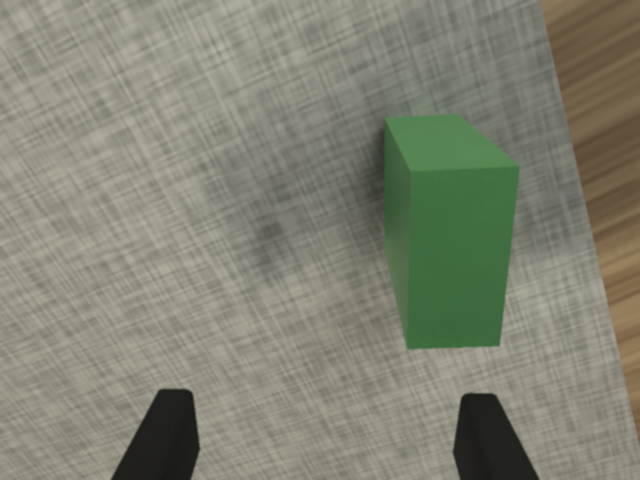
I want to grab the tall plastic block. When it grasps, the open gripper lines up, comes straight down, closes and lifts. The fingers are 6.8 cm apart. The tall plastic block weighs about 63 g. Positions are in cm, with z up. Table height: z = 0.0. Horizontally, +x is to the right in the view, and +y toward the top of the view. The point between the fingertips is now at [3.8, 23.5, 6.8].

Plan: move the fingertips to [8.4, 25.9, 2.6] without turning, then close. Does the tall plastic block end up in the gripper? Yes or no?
Yes

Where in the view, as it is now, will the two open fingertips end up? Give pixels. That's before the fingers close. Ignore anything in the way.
[366, 265] and [582, 267]
